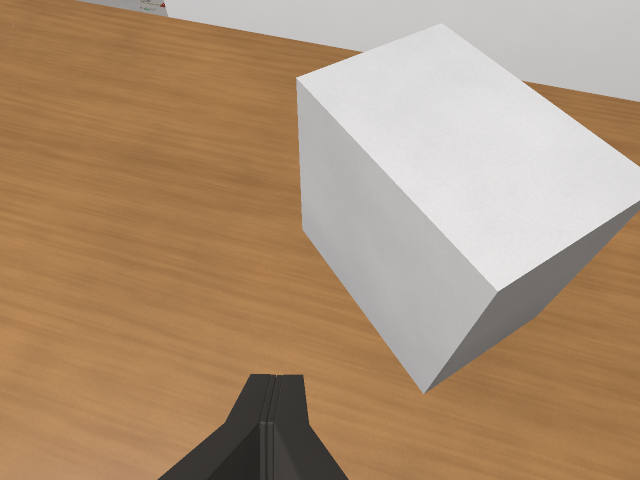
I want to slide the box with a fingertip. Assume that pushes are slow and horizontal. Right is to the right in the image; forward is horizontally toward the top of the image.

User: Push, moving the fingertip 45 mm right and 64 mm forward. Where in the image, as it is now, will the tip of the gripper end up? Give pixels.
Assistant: (424, 207)

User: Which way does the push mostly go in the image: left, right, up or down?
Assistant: up

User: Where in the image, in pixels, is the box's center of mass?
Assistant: (432, 213)

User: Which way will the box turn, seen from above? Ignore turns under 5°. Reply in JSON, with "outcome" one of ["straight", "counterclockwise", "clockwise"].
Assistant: {"outcome": "straight"}

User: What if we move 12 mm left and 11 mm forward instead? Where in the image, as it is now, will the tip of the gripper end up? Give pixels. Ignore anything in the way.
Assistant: (234, 367)
